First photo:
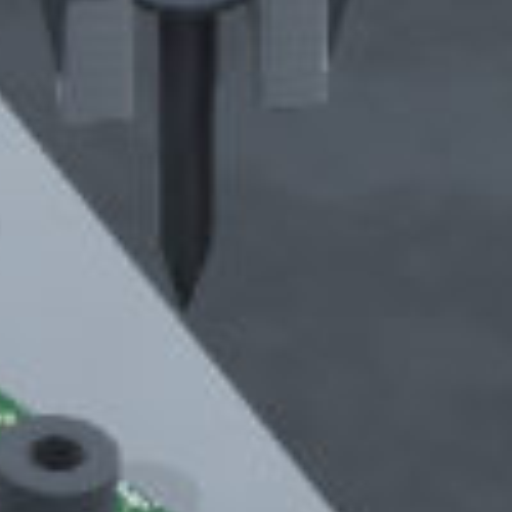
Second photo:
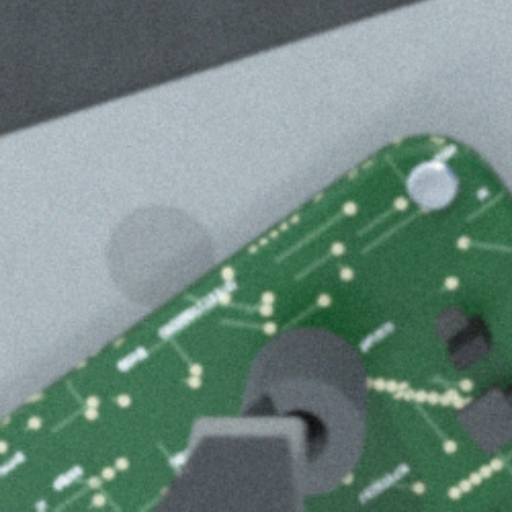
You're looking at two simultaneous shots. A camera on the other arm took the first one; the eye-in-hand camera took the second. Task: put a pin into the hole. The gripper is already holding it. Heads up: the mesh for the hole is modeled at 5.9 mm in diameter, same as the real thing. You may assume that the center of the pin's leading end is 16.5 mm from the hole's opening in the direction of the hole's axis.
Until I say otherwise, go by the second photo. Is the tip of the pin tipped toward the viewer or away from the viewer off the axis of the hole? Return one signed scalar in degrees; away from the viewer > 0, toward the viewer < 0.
-5
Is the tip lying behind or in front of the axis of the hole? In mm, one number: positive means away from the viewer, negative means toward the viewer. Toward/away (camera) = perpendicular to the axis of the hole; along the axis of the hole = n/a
-11.0
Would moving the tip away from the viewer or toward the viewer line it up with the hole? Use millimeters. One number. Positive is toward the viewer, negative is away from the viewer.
-11.0
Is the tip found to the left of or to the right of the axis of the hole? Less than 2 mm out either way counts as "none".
left
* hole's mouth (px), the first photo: (56, 453)
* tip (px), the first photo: (184, 307)
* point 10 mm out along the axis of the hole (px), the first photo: (63, 373)
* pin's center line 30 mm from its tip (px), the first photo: (187, 37)
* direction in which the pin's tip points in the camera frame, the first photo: [0.08, 0.81, 0.58]
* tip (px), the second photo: (265, 396)
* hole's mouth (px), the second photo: (299, 437)
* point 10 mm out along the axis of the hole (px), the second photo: (292, 481)
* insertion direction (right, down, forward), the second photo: [0.00, -0.19, 0.98]
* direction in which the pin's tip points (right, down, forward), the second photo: [0.00, -0.27, 0.96]
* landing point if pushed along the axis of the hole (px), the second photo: (279, 329)
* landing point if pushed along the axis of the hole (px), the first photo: (168, 441)
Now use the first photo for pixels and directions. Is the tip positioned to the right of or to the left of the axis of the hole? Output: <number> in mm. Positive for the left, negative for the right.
-11.1
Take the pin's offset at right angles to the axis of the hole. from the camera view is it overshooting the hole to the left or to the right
to the right
